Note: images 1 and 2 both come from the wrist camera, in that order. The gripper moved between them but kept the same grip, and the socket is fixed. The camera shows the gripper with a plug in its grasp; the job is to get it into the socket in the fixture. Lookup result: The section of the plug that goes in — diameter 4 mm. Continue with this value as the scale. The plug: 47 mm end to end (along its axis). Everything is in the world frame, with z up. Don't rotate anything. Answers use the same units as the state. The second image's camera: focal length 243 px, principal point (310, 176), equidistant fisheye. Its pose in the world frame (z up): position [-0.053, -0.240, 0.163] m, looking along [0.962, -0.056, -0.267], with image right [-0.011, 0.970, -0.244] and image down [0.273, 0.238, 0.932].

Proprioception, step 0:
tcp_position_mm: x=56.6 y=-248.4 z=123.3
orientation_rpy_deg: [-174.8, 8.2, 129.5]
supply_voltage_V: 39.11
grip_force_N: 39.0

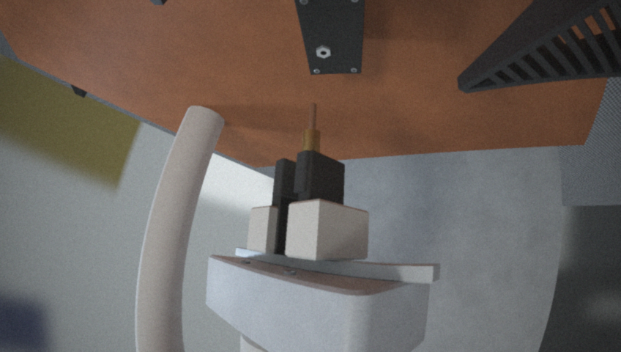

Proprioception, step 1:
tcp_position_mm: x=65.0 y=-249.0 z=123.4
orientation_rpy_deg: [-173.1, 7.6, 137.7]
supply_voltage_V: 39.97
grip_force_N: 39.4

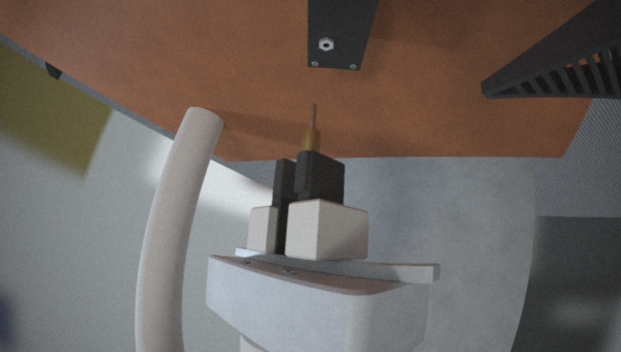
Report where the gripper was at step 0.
x=56.6 y=-248.4 z=123.3
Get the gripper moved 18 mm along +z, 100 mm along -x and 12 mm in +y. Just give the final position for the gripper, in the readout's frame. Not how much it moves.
x=-35.0 y=-237.0 z=141.4
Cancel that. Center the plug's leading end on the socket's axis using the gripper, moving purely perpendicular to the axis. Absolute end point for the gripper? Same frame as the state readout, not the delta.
x=58.7 y=-243.0 z=122.2
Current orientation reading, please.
[-173.1, 7.6, 137.7]
